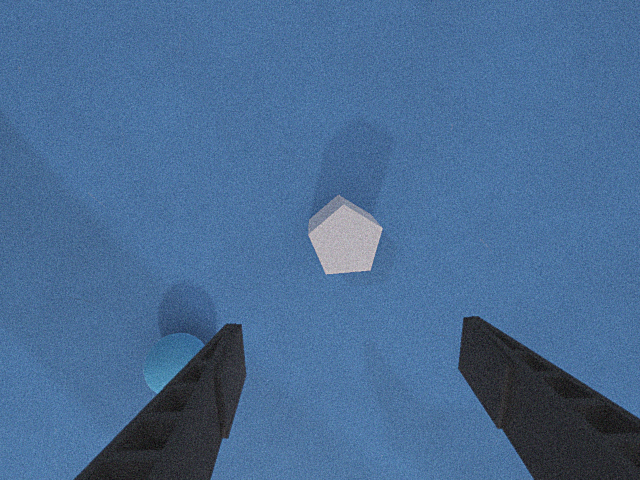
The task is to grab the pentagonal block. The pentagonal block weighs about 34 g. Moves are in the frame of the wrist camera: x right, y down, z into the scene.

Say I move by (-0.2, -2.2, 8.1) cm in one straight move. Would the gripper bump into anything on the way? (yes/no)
no

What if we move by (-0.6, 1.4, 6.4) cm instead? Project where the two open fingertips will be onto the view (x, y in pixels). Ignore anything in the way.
(262, 334) and (391, 330)

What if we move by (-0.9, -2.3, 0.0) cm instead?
(214, 266) and (429, 260)

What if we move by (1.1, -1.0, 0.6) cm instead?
(286, 308) and (489, 302)

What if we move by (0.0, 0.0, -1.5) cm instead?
(230, 369) and (485, 361)

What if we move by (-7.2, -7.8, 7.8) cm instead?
(137, 148) and (256, 146)

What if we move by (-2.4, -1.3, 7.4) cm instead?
(228, 275) and (350, 272)

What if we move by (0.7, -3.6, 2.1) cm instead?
(277, 223) and (453, 219)

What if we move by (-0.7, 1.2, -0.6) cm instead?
(213, 403) and (445, 395)
